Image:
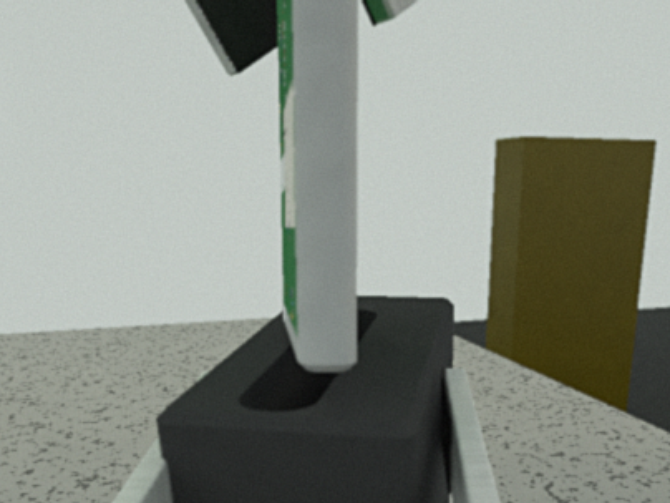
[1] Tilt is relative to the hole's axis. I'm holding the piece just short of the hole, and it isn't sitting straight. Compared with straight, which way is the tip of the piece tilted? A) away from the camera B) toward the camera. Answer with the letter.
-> B
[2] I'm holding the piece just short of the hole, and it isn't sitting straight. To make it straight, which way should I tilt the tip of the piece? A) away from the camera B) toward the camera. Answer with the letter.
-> A
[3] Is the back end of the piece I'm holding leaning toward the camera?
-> No.
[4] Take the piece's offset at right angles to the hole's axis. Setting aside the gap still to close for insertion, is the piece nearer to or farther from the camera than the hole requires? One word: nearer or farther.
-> nearer
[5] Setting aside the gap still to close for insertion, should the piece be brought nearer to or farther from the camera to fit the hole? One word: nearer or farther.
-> farther
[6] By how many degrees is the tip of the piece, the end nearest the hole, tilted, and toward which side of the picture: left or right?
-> 2° to the left
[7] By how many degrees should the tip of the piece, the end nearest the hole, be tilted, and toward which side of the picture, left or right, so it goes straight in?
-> 2° to the right
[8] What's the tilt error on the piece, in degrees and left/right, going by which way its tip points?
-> 2° left
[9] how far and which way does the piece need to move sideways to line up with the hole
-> 1.5 mm right
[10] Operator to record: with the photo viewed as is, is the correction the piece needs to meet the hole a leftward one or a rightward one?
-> Rightward
